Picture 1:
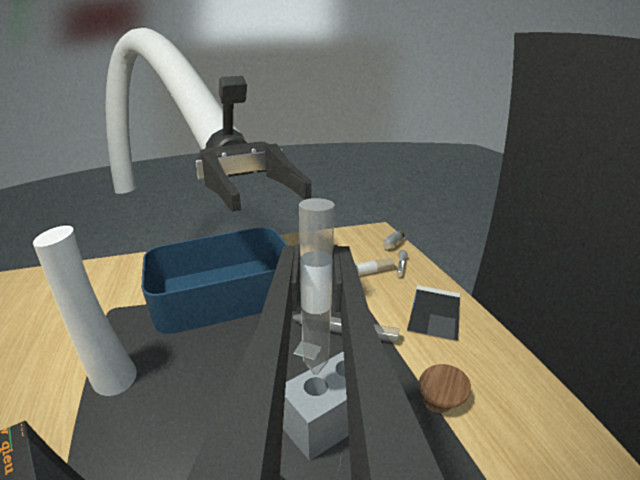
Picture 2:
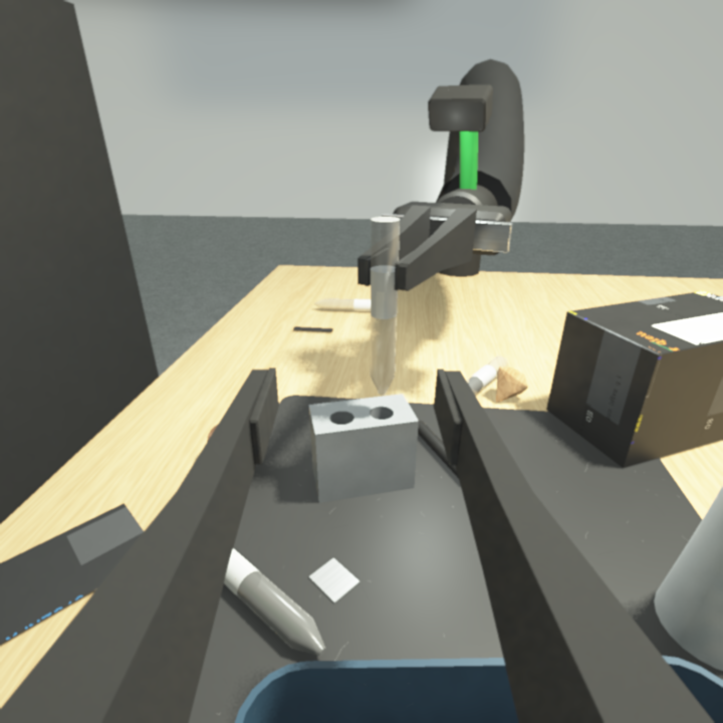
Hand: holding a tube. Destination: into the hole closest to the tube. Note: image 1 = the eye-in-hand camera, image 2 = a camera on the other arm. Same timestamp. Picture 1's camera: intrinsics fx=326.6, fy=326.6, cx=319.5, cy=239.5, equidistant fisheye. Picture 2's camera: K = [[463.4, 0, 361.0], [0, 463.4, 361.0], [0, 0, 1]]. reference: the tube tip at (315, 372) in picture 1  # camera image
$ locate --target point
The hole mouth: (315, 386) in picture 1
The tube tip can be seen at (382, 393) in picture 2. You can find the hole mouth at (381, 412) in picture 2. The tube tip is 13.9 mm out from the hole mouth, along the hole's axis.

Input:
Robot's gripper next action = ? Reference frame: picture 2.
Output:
It's lined up and straight, so guide it straight in.
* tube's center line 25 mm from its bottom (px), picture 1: (316, 343)
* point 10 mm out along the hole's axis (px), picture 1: (315, 376)
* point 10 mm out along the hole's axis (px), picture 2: (381, 399)
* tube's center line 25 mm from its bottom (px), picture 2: (382, 357)
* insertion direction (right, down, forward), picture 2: [0.00, 0.89, 0.45]
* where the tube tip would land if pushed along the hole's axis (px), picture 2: (381, 412)
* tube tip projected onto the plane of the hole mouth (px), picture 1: (315, 386)
